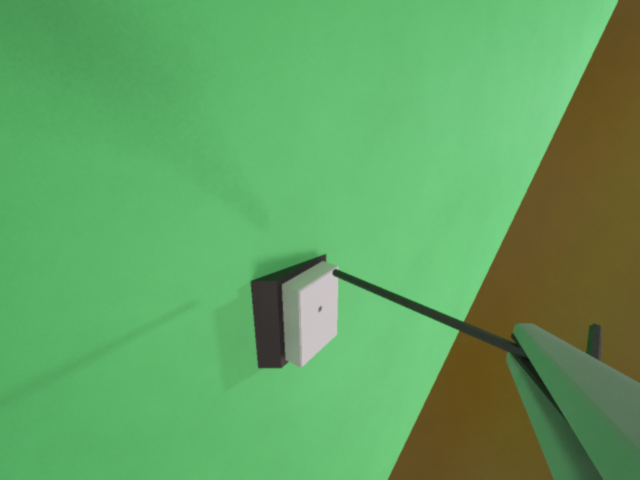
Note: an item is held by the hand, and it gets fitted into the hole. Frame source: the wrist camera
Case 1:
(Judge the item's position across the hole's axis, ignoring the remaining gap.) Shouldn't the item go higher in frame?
No
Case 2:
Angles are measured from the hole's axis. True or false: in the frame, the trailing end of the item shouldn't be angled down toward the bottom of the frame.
True
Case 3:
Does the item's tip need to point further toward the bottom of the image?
Yes
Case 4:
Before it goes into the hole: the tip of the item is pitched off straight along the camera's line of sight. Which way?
Away from the lens
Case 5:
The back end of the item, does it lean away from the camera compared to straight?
No
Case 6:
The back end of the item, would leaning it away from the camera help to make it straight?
Yes
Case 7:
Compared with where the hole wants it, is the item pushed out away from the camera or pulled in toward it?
Pulled in
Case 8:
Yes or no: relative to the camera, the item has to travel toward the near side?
No
